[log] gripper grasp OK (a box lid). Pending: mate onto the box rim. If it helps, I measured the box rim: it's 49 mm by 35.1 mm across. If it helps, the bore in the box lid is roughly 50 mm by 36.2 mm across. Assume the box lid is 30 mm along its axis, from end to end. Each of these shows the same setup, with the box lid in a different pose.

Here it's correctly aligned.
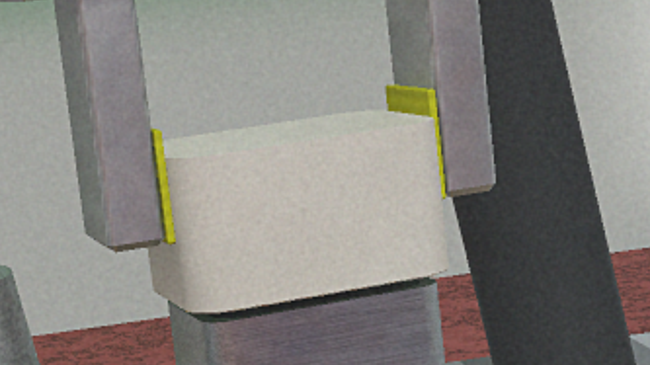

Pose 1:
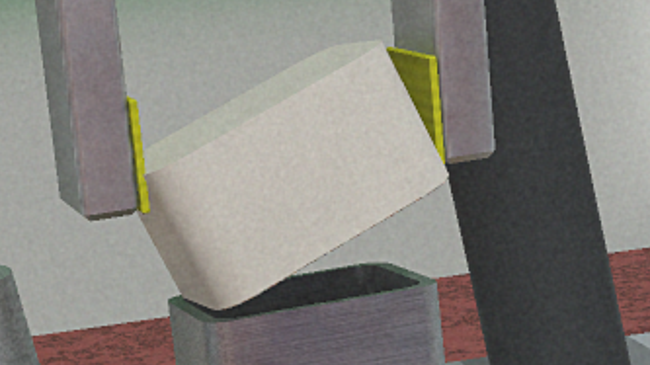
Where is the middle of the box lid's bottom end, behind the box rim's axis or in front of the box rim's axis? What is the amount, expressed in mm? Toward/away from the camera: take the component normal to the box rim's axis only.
behind, 1.6 mm
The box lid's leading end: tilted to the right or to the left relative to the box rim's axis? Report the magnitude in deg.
right, 21°
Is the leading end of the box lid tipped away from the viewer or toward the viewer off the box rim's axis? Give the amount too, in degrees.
away, 3°

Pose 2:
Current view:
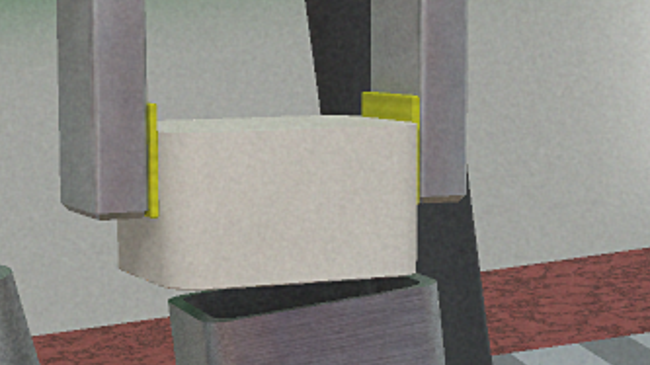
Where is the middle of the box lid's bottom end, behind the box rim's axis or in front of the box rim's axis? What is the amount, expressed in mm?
behind, 3.9 mm
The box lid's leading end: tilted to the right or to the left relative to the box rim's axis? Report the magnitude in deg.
left, 6°
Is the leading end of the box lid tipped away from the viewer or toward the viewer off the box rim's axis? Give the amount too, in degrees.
toward, 2°

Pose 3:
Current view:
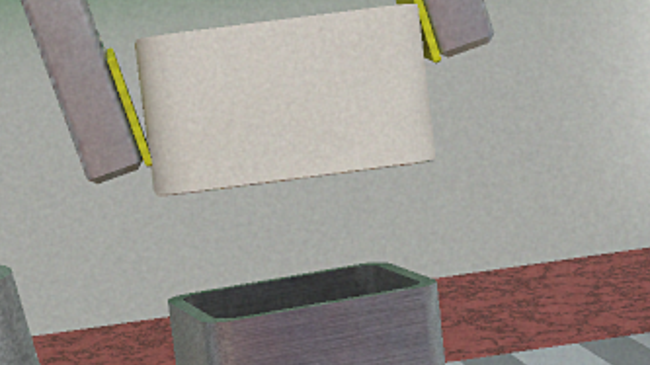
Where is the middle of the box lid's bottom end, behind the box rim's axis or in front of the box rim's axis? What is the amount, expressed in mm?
in front, 3.2 mm
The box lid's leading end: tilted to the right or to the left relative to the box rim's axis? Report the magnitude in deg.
0°
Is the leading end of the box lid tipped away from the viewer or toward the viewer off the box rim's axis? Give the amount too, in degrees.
toward, 5°

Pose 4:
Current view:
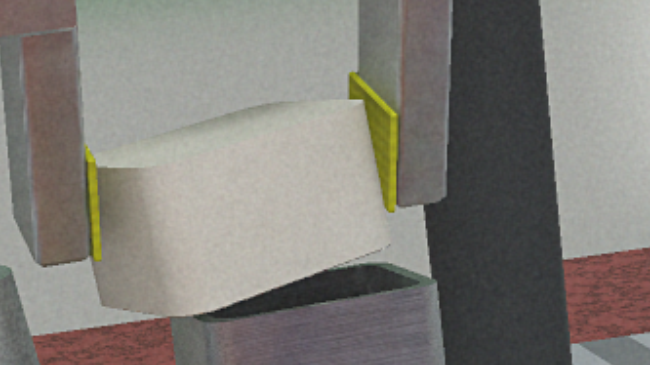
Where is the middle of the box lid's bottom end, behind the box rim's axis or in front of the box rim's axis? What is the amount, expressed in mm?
behind, 8.3 mm
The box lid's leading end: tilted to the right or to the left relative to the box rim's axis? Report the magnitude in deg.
right, 5°
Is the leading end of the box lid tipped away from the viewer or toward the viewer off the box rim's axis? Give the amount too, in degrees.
away, 2°

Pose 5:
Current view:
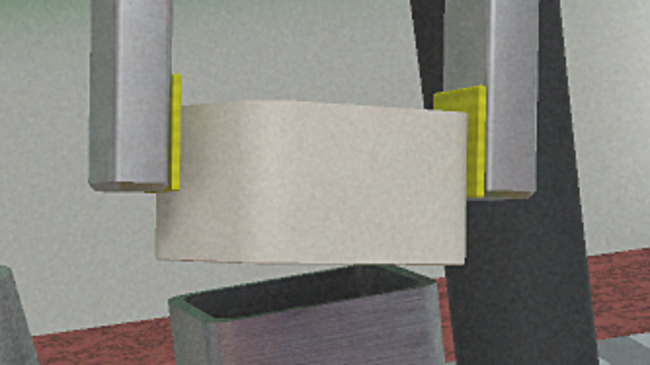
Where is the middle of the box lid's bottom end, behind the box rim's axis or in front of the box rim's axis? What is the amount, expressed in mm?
in front, 6.6 mm
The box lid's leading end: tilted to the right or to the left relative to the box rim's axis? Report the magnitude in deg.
left, 8°
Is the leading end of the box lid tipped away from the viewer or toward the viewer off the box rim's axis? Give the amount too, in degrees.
toward, 9°

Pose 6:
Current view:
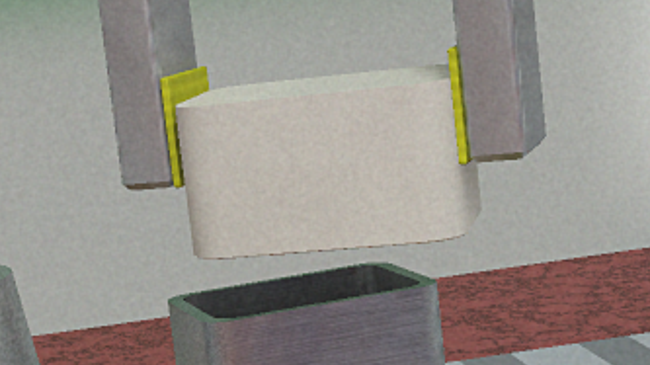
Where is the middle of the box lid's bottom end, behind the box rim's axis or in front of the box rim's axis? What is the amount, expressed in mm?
in front, 0.3 mm
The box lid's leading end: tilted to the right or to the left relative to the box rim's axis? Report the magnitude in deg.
0°
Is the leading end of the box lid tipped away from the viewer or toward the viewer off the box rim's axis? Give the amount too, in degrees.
0°

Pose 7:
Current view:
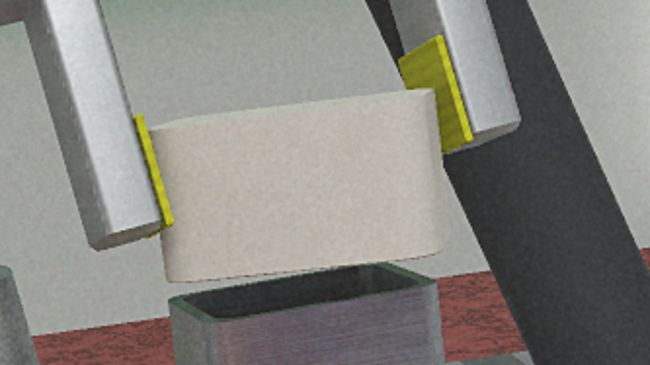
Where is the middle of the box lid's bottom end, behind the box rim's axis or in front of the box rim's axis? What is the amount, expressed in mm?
in front, 2.5 mm
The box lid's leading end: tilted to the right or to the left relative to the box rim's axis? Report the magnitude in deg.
right, 1°
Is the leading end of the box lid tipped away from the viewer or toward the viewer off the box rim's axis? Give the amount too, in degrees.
toward, 3°
